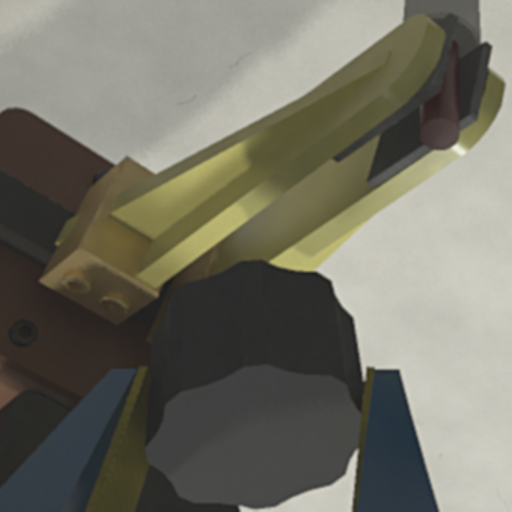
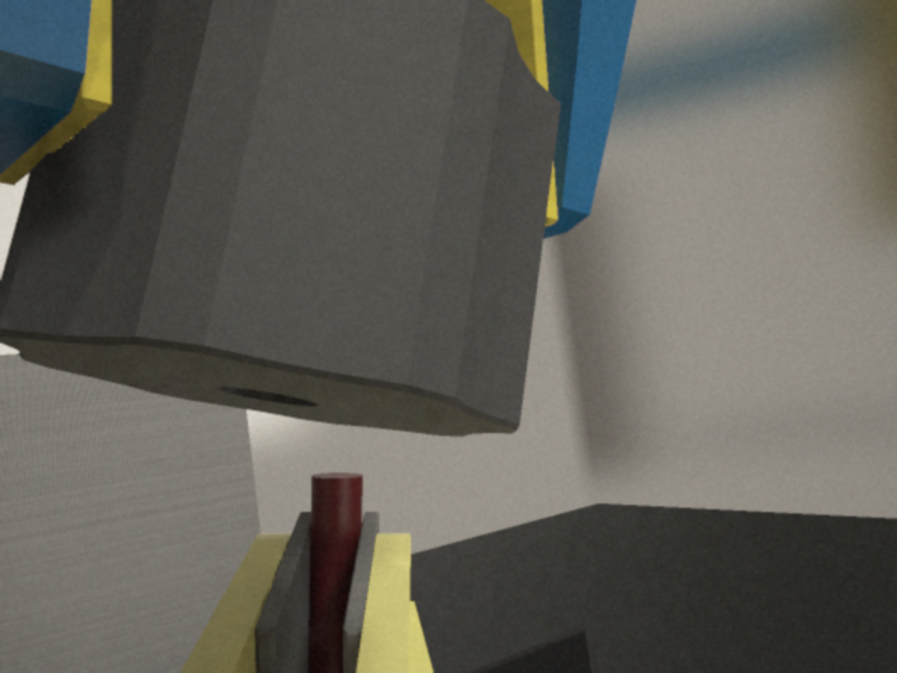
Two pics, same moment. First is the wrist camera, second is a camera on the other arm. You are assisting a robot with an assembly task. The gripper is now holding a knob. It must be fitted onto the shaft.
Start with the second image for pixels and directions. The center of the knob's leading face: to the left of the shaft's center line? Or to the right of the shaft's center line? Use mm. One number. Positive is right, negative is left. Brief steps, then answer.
Leading end at (268, 397), shaft at (337, 475)
Gap along the axis ≈ 8.9 mm
Pushed straight on, it lands at (264, 553)
Its miss has a component of 64.1 px left
Scale that way ≈ 12.25 px/mm
Offset = 64.1 / 12.25 = 5.2 mm
Final answer: -5.2
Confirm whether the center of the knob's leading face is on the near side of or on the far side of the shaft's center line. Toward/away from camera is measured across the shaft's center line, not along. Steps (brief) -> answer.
The second image: leading end at (268, 397), shaft at (337, 475)
The first image: leading end at (255, 332), shaft at (439, 134)
Let g be the gap along the axis, d the offset away from the second image's camera, and s the offset to the right in the second image
s ≈ -5.2 mm
In the second image it looks 4.5 mm out along the axis: 0.99 g + 0.11 d = 4.5
In the first image it looks 29.5 mm out along the axis: 0.59 g - 0.67 d + 0.45 s = 29.5
Solving: g = 9.0 mm, d = -39.6 mm
Final answer: near side
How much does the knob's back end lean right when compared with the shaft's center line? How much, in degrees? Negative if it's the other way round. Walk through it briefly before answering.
Leading end at (268, 397)
10 mm back along its center line: (300, 234)
If it were straight, that would be at (272, 226)
The difference has a component of 27.0 px right
At about 17.11 px/mm, that's 27.0 / 17.11 = 1.6 mm
Its back end leans asin(1.6 / 10) = 9° that way, so its leading end points left
Final answer: 9
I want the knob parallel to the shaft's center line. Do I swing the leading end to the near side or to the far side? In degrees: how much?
far side, 6°
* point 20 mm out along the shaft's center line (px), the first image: (438, 231)
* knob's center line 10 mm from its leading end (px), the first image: (257, 384)
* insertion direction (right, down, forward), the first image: [0.00, -0.57, 0.82]
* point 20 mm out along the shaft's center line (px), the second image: (340, 292)
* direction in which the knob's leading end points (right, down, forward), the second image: [-0.14, 0.97, -0.20]
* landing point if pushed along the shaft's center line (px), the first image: (264, 288)
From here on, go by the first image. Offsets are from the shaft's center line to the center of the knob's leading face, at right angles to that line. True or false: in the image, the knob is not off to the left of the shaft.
False
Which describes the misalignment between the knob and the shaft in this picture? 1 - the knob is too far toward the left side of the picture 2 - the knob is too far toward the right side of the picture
1
